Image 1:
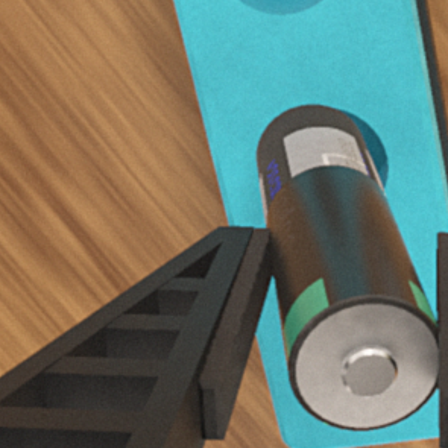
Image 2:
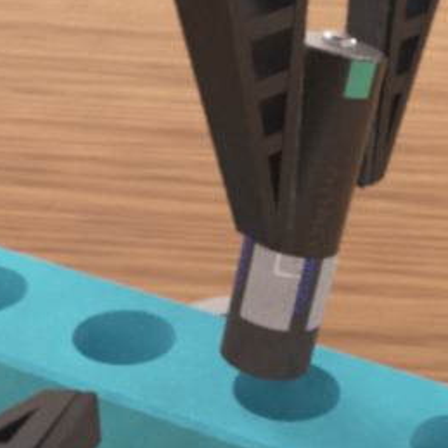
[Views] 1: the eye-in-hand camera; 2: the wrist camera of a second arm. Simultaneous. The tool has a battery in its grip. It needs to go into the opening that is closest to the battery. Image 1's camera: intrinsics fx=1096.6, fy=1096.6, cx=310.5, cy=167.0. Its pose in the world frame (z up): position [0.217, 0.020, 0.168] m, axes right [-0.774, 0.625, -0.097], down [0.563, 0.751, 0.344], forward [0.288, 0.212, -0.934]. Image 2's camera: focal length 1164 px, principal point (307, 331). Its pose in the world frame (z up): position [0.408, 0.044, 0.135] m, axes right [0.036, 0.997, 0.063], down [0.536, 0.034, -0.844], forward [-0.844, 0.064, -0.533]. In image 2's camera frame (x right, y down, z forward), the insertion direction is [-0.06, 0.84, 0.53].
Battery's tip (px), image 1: (310, 154)
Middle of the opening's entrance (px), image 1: (325, 167)
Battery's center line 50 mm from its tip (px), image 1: (368, 367)
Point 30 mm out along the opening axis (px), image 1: (302, 261)
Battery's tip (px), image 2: (264, 359)
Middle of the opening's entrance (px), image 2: (286, 389)
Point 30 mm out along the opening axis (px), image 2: (297, 219)
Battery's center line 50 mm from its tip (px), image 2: (337, 44)
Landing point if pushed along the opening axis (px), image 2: (262, 384)
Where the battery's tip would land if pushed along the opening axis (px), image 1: (313, 142)

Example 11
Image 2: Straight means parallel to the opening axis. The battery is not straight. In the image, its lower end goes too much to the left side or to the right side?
left

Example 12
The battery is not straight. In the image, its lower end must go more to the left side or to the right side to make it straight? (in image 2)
right

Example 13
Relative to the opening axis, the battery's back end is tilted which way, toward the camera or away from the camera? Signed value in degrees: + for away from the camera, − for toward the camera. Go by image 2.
8

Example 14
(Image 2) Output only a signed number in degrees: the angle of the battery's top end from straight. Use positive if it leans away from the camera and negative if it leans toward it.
8

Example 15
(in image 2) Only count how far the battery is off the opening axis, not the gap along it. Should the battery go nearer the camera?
Yes

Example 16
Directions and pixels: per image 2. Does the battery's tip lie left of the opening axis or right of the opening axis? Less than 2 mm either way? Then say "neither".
Left

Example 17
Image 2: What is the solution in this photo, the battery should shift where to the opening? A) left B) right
B
